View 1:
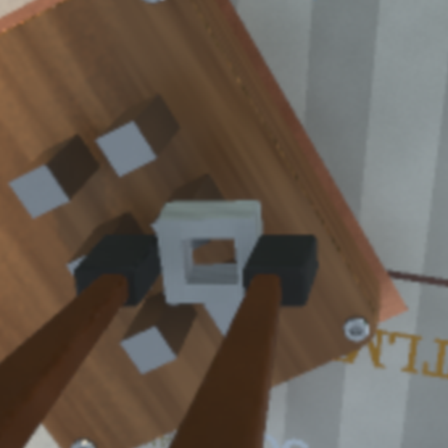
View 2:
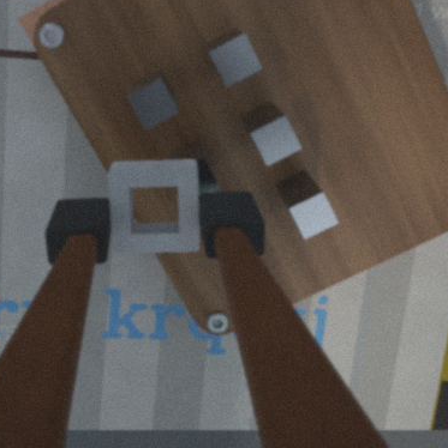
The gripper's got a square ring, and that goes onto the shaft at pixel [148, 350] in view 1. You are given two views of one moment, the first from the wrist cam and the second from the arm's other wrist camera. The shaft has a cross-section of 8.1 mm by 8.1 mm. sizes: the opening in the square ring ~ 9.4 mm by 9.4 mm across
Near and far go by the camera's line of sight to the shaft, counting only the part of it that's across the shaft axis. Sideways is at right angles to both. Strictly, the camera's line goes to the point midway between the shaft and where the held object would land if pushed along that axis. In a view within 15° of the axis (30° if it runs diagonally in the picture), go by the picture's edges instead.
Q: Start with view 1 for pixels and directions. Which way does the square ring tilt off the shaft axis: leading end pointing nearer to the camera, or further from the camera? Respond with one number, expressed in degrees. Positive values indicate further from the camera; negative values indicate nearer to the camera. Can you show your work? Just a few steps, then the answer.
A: If it were straight, the square ring would be seen about 29° from end-on
It's seen about 31° from end-on
Its back end leans 31 - 29 = 2° further from the camera, so its leading end points nearer to the camera
Final answer: -2
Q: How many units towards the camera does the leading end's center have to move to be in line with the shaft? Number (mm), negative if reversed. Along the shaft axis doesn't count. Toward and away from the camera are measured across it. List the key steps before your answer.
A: Leading end at (216, 241), shaft at (148, 350)
Gap along the axis ≈ 7.0 mm
Pushed straight on, it lands at (224, 225)
Its miss has a component of 145.2 px nearer to the camera
Scale that way ≈ 4.53 px/mm
Offset = 145.2 / 4.53 = 32.1 mm
Final answer: -32.1
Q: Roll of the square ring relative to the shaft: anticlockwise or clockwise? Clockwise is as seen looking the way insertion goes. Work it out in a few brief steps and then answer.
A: Across its leading end, its midline runs from (169, 243) to (263, 240)
Matched to the shaft, that would run from (176, 260) to (257, 223)
So it's rolled about 26° clockwise
Final answer: clockwise
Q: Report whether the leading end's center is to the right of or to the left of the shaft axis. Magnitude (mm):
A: 2.2 mm right
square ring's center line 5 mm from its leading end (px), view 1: (211, 255)
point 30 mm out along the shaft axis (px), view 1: (98, 446)
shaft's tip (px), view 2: (235, 60)
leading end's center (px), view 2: (155, 200)
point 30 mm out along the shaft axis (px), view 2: (259, 80)
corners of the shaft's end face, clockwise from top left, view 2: (208, 52), (244, 32), (262, 68), (226, 87)
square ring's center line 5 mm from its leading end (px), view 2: (154, 207)
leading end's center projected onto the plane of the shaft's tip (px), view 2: (156, 190)
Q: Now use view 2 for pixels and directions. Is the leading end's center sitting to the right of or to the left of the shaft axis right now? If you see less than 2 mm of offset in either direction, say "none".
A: left
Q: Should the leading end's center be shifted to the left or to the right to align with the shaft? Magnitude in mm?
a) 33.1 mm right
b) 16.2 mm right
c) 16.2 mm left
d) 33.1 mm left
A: b
